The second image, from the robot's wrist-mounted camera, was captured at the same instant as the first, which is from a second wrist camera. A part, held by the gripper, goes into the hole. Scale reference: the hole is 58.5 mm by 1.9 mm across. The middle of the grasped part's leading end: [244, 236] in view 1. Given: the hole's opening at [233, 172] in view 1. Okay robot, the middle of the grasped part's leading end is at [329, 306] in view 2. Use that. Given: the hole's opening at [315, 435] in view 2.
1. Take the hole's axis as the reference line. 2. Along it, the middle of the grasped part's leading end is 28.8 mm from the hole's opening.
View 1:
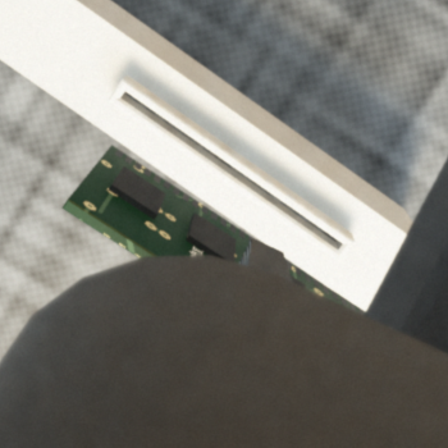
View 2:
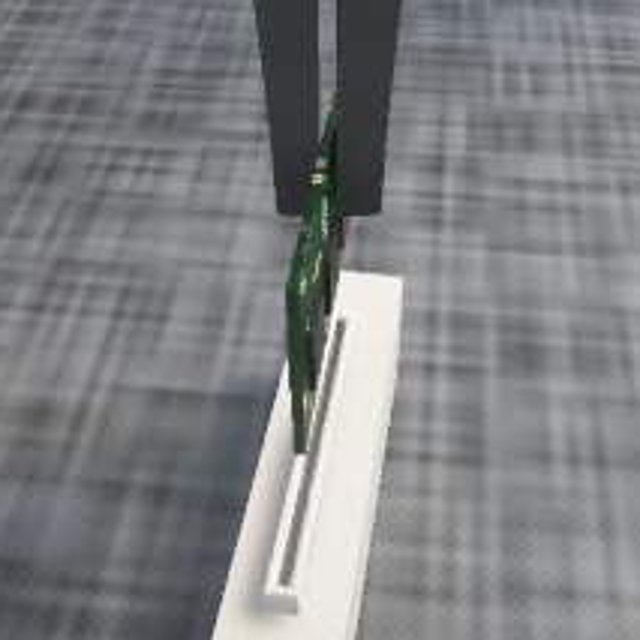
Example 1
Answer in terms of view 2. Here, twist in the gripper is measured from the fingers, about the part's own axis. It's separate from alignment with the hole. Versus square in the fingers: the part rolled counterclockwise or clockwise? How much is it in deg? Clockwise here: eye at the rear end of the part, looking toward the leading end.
clockwise, 8.4°
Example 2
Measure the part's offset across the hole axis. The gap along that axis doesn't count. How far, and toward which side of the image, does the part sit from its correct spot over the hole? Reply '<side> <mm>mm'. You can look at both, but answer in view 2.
right 2.7mm
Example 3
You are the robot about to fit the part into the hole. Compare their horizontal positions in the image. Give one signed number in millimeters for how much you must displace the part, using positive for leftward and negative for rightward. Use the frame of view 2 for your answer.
+2.7 mm
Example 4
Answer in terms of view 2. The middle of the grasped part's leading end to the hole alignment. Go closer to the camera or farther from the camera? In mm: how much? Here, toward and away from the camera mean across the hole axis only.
closer, 4.2 mm
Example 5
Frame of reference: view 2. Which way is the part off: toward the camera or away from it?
Away from the camera, 4.2 mm.
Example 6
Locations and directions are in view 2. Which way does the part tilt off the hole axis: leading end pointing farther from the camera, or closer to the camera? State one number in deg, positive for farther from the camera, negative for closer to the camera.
0.2
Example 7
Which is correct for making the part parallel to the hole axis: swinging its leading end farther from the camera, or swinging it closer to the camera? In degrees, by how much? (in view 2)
closer, 0.2°
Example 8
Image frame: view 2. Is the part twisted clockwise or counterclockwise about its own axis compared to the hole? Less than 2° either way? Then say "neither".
neither
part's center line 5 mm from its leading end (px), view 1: [244, 246]
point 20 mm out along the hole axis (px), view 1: [231, 199]
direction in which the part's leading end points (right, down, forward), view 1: [0.01, -0.13, 0.99]
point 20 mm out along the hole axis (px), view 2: [313, 362]
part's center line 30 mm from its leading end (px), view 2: [327, 155]
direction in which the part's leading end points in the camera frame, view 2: [0.01, 0.69, 0.72]
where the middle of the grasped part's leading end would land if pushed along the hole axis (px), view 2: [329, 416]
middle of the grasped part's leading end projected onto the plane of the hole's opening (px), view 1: [245, 191]
